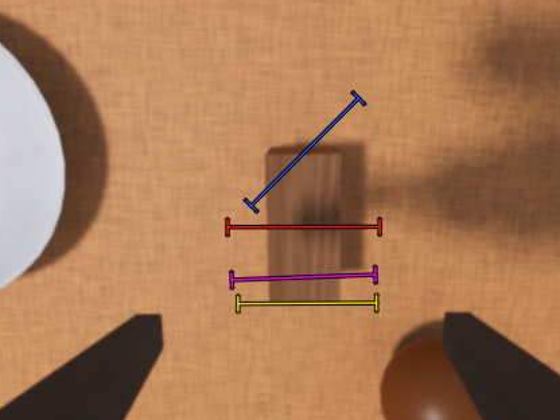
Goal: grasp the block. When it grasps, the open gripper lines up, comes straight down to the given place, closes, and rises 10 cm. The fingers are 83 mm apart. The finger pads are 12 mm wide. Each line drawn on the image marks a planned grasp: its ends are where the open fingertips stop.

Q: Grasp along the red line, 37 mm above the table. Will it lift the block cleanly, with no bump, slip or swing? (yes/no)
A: yes
